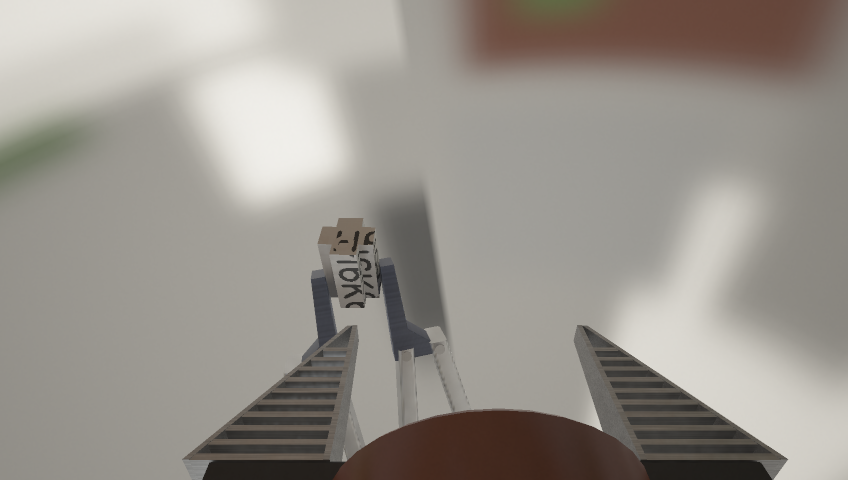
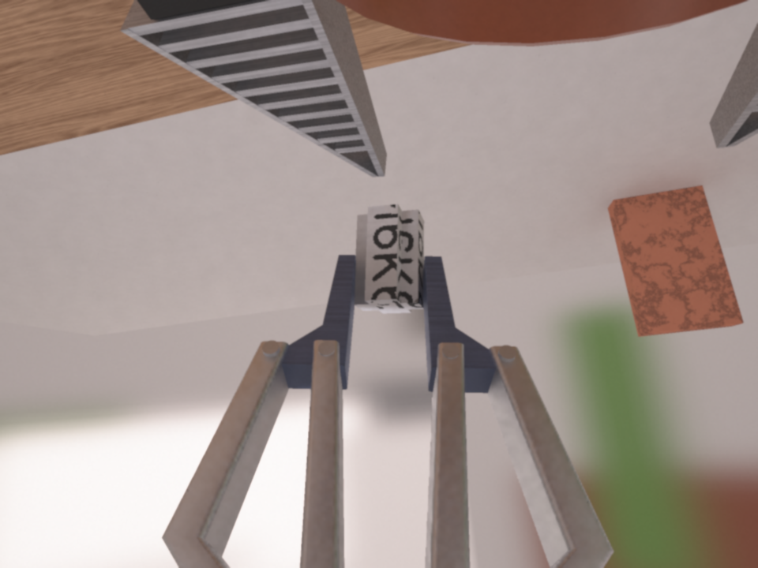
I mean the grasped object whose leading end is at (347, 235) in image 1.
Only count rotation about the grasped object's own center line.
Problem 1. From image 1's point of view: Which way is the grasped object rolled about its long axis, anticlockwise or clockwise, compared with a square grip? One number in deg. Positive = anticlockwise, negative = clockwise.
-15
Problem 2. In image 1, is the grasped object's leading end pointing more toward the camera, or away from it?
Toward
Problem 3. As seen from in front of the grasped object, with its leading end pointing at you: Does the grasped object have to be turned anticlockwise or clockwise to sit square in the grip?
Anticlockwise
